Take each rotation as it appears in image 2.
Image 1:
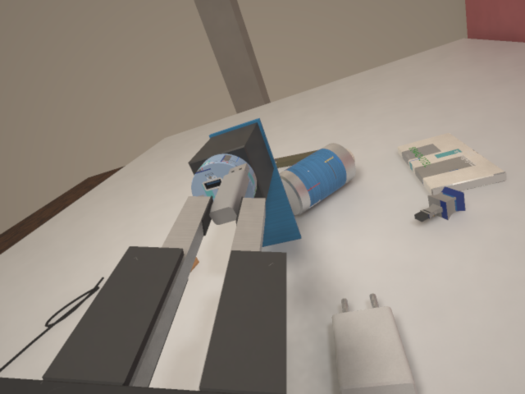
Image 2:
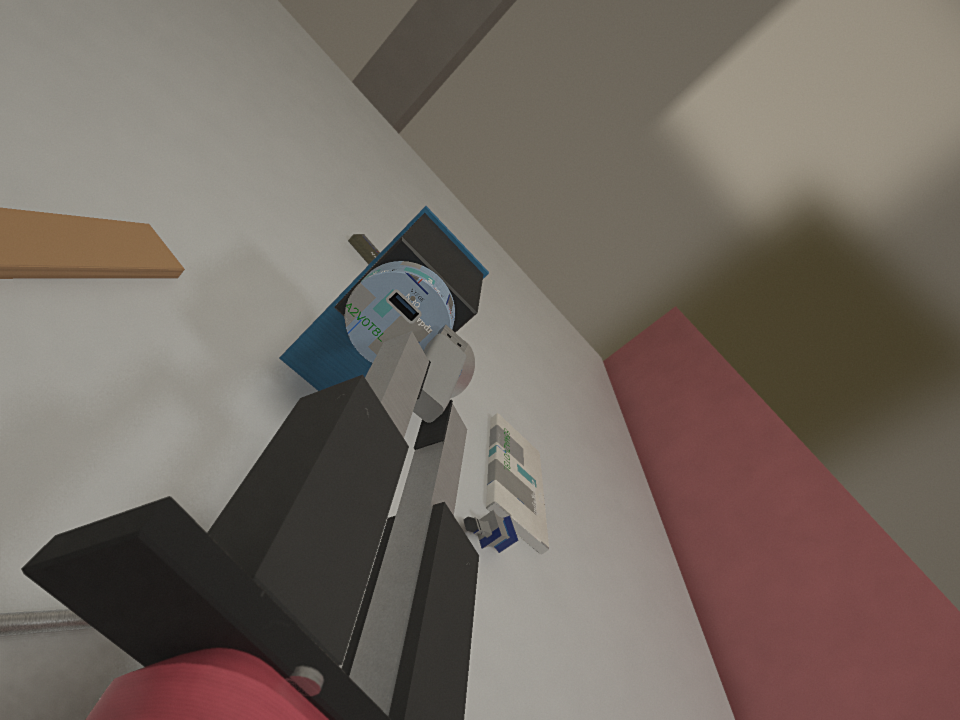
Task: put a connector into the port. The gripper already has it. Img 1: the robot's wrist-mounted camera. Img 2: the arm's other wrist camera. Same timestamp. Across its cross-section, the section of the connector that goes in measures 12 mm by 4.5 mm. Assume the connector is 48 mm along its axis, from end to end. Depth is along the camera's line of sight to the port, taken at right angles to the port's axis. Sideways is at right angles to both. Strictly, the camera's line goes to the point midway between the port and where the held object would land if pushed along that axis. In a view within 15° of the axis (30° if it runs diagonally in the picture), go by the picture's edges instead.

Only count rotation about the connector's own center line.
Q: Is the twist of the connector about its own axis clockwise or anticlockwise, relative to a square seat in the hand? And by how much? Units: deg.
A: anticlockwise, 24 degrees

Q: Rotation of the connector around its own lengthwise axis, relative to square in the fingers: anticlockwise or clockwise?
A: anticlockwise

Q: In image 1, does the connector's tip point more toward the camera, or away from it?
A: away
